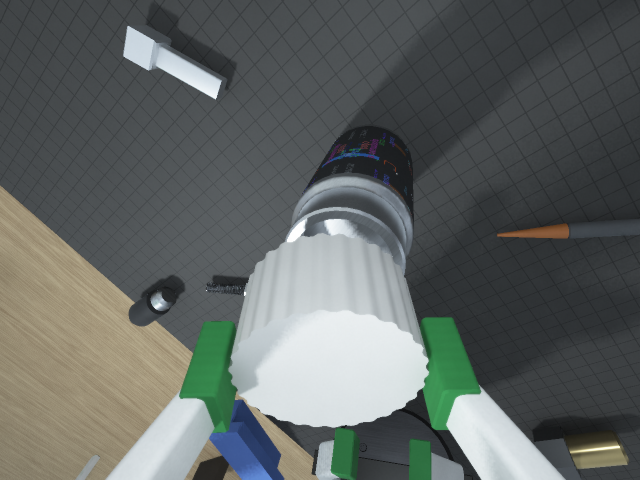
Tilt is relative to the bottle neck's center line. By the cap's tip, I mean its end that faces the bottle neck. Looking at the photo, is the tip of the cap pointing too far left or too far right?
It's pointing too far left.
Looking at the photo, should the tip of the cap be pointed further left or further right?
It should be pointed further right.
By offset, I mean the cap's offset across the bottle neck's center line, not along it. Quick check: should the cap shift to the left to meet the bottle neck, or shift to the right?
It should shift to the right.
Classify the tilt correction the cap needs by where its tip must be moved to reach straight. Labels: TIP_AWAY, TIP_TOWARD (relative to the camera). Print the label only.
TIP_AWAY
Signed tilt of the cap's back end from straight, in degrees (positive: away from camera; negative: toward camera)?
+3°
